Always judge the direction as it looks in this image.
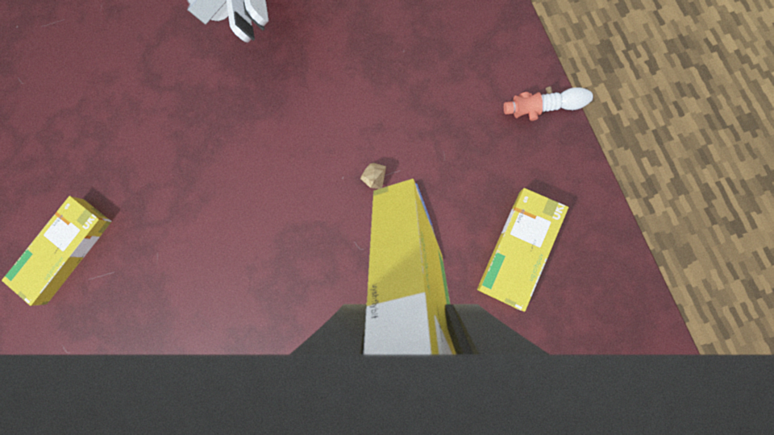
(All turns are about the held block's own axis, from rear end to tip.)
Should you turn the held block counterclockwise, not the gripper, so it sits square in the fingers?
no
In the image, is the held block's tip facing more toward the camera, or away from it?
away
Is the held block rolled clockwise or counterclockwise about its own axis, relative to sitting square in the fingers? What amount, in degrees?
20° counterclockwise
